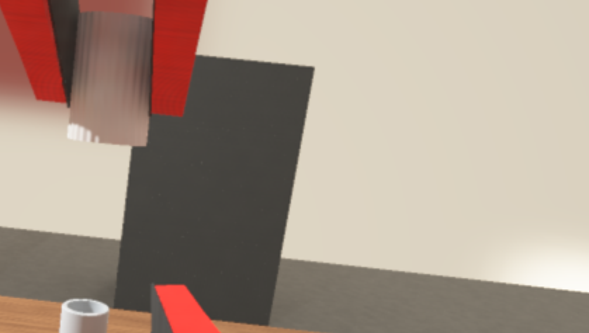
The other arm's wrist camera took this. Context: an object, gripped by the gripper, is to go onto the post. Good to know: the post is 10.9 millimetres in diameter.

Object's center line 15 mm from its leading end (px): (114, 69)
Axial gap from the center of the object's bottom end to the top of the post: 37.7 mm
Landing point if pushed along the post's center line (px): (89, 306)
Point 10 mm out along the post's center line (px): (90, 265)

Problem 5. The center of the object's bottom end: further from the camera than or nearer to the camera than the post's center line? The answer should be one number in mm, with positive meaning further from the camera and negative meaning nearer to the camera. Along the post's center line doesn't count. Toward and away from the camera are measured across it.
+0.7
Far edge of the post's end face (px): (86, 299)

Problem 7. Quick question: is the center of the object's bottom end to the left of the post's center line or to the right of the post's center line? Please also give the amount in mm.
0.9 mm right

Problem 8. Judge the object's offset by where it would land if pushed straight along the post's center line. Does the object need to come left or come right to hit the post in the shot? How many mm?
Left, 0.9 mm
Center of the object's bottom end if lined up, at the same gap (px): (102, 141)
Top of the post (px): (85, 306)
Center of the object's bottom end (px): (106, 141)
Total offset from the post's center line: 1.1 mm
